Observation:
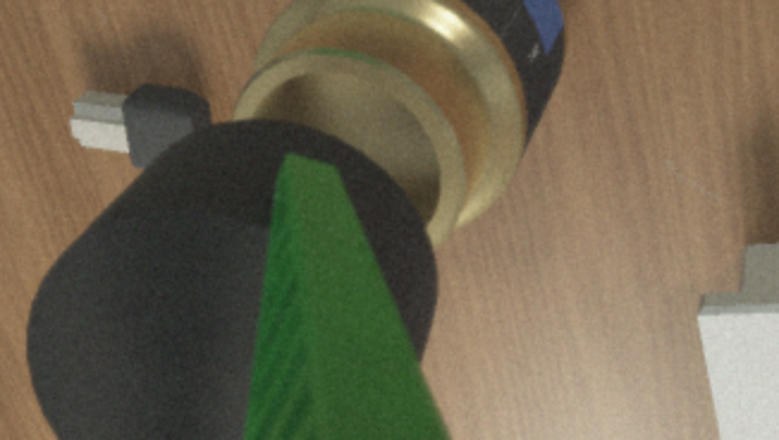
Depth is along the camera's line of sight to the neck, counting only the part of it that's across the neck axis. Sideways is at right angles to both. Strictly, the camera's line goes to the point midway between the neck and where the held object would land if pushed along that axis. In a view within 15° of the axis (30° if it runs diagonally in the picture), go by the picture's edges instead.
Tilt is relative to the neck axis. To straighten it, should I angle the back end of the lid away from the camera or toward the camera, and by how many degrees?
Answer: Away from the camera, 9.4 degrees

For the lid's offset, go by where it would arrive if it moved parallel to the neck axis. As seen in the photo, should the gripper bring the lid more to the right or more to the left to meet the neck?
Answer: It should bring it more to the left.

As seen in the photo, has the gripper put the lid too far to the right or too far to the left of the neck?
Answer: It has put it too far to the right.

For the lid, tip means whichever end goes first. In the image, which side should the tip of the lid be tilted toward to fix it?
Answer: Right
